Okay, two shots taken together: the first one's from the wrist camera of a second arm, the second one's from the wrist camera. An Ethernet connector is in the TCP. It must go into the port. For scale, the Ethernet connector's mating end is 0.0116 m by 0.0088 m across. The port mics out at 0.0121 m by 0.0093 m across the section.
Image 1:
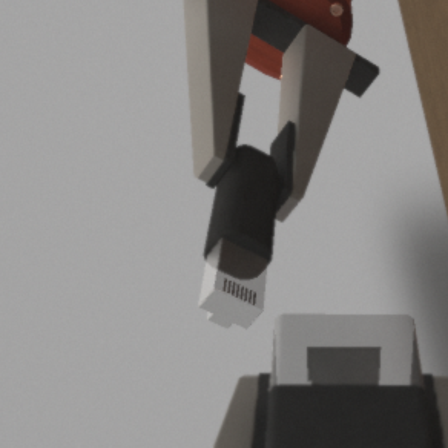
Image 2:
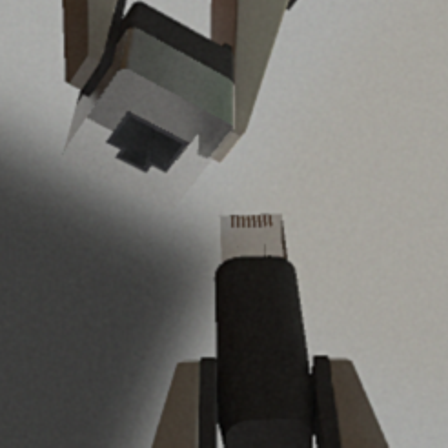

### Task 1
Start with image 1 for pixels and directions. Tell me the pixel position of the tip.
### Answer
(230, 309)
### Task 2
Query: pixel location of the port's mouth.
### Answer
(343, 364)
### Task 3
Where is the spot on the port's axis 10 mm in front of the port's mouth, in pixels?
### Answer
(342, 326)
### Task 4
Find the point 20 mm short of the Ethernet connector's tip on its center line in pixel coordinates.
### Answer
(239, 241)
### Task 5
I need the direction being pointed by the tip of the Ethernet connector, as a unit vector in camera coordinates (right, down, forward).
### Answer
[-0.02, 0.51, -0.86]
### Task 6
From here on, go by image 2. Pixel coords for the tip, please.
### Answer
(250, 228)
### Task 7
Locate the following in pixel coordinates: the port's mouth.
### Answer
(147, 142)
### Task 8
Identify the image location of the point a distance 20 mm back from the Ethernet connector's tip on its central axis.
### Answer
(257, 302)
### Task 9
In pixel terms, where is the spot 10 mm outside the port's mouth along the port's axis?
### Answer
(142, 174)
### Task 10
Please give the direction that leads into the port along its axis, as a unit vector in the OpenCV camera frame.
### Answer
[0.02, -0.47, 0.88]
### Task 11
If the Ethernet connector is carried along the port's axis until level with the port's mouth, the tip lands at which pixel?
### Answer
(249, 186)
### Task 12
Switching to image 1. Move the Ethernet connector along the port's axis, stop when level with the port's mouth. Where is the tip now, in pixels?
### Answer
(223, 356)
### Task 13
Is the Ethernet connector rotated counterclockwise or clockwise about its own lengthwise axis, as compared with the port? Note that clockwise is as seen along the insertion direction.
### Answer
Counterclockwise
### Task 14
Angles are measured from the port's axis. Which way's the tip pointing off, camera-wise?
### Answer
Away from the camera.
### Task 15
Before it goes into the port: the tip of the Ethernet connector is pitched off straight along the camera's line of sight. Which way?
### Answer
Away from the lens
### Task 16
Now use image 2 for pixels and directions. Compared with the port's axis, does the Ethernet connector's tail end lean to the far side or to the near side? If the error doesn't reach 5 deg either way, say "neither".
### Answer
neither
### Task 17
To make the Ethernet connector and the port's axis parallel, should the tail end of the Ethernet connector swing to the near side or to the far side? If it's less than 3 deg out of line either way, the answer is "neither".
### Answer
Far side
